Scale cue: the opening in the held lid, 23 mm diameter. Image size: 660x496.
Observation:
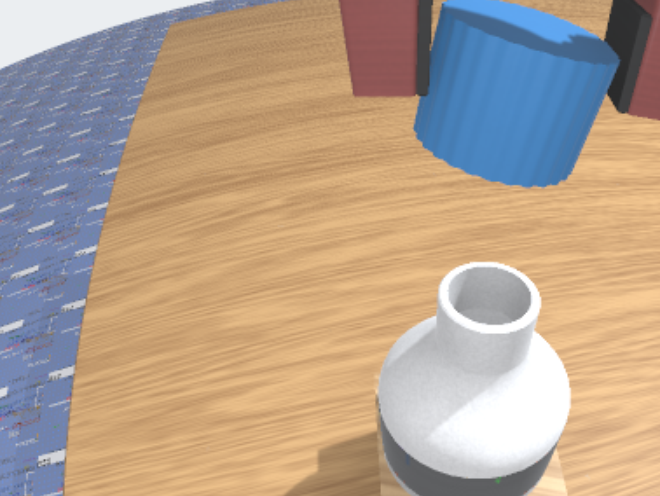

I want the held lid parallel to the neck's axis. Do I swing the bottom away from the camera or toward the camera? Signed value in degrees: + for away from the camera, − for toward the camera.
2
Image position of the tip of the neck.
[489, 294]
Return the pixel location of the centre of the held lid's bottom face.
[494, 142]
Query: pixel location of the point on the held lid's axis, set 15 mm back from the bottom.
[521, 62]
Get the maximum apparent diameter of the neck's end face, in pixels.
99 px
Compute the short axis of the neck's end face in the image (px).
67 px
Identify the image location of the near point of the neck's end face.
[485, 329]
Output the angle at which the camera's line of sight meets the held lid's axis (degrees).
64°
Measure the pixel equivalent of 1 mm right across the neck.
4.8
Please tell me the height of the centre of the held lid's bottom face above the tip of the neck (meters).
0.0361 m
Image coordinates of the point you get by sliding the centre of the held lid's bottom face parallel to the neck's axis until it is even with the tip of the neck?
[475, 294]
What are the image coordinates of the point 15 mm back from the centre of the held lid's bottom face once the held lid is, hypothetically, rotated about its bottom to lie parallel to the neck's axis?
[504, 60]
